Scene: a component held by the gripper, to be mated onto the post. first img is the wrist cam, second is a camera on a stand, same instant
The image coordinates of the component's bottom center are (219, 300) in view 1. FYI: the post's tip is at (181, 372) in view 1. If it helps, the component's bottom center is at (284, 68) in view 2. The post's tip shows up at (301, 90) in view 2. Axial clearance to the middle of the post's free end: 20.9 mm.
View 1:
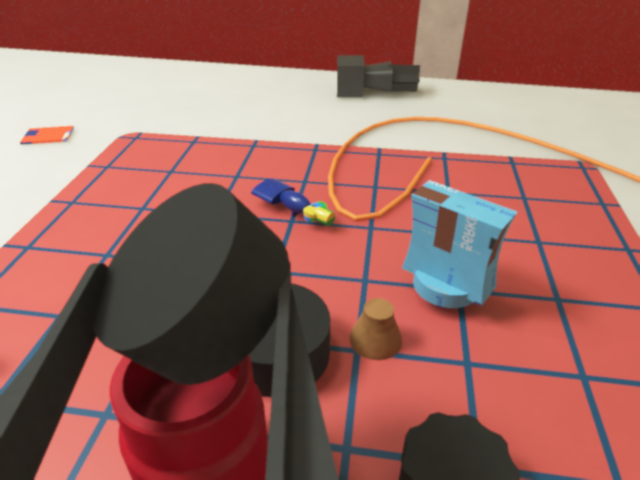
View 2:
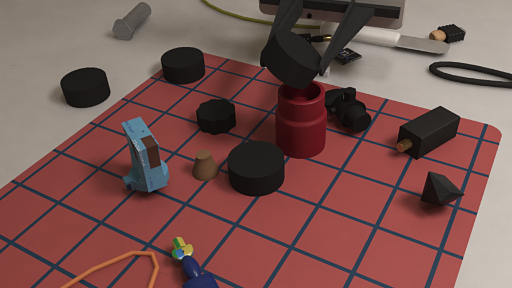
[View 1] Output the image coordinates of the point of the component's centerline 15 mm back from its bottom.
(176, 270)
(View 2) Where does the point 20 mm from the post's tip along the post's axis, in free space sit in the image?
(301, 68)
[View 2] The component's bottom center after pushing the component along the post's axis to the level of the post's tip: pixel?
(285, 91)
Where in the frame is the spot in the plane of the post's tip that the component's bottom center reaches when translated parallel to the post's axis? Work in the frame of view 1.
(227, 355)
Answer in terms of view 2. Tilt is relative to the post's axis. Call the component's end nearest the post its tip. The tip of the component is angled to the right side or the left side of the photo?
It is angled to the left side.
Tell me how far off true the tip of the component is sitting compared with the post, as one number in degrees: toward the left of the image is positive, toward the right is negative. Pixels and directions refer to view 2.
35°
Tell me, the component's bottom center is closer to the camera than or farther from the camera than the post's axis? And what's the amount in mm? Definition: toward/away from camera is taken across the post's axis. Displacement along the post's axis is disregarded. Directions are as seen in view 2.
closer, 1.7 mm
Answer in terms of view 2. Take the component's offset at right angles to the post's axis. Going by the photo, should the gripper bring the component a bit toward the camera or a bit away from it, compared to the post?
A bit away from the camera, 1.7 mm.
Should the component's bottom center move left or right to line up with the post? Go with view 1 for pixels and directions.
left
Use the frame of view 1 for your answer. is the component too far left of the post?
no
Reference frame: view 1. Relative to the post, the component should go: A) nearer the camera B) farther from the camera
A
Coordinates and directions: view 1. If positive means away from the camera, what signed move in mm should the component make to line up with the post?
-1.6 mm
